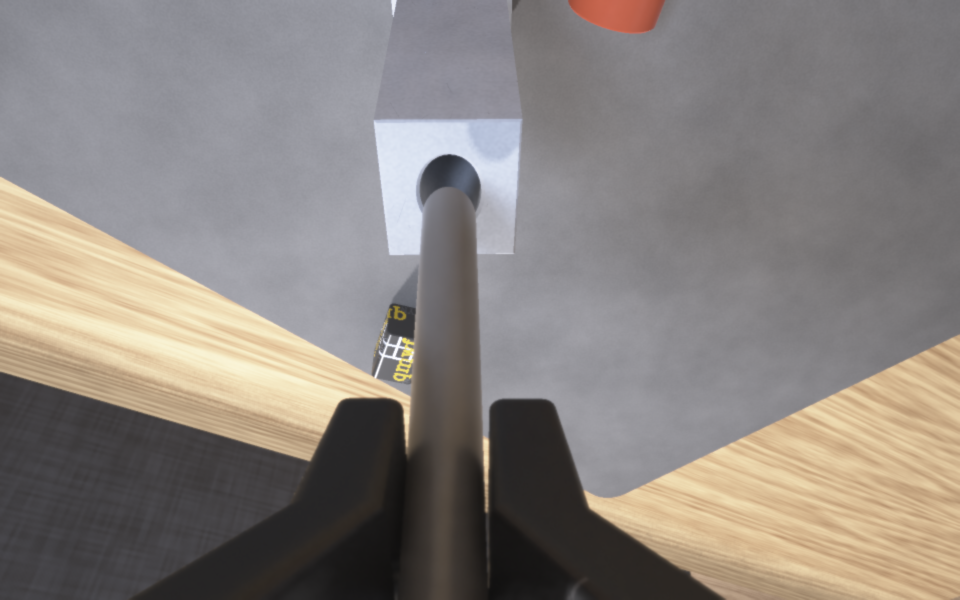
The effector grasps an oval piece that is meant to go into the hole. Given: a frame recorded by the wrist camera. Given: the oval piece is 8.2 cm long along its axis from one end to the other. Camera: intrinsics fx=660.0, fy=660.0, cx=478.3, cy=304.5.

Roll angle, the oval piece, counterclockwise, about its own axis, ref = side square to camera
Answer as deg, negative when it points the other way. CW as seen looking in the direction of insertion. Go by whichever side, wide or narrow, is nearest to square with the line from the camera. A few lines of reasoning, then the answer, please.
Across its tip, its midline runs from [422, 220] to [475, 220]
Square to the camera, that would run from [422, 219] to [475, 220]
So it's rolled about 2° counterclockwise
Answer: 2
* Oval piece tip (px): [449, 220]
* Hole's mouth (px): [450, 193]
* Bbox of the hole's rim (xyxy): [419, 156, 481, 227]
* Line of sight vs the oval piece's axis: 37 degrees
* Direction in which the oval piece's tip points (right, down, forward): [-0.02, -0.70, 0.71]
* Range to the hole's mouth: 13.2 cm
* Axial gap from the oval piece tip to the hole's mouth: 8.7 mm
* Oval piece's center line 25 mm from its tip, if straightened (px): [446, 315]
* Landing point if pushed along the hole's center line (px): [449, 193]
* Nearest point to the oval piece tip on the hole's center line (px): [449, 220]
